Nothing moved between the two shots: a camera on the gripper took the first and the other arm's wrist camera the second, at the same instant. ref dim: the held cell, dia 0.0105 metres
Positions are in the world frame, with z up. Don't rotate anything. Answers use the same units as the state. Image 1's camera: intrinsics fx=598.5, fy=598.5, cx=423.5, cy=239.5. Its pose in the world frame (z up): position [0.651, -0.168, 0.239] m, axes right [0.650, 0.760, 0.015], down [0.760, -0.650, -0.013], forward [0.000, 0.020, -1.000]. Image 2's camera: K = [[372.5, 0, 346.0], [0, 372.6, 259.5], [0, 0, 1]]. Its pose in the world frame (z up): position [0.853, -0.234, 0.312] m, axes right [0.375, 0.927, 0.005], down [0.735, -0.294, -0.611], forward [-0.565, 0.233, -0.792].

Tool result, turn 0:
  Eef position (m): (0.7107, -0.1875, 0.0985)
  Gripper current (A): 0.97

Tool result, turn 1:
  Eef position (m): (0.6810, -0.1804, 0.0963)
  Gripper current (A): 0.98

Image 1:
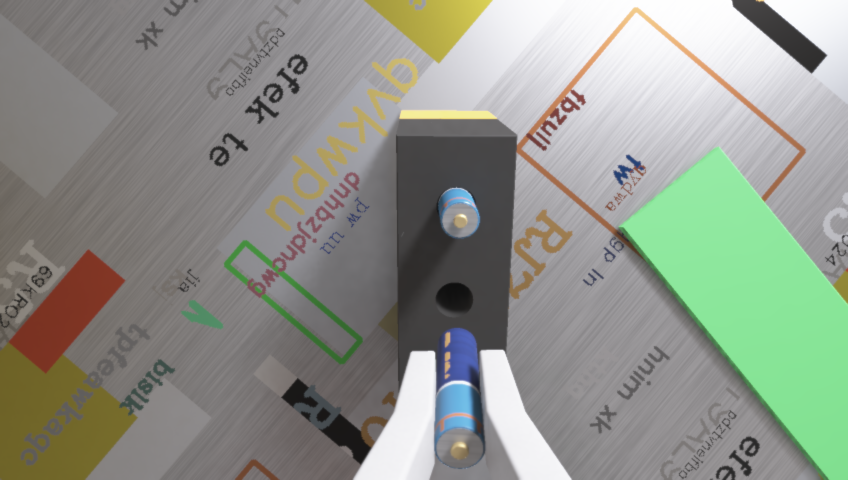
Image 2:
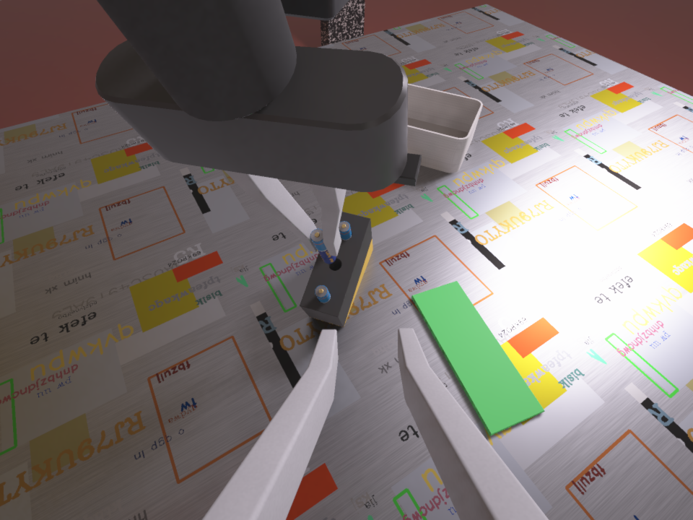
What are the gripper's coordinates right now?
(0.6810, -0.1804, 0.0963)
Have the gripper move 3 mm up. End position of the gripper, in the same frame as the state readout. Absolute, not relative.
(0.6810, -0.1804, 0.0993)
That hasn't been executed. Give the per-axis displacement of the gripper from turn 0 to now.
(-0.0297, 0.0071, -0.0022)
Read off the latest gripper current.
0.98 A
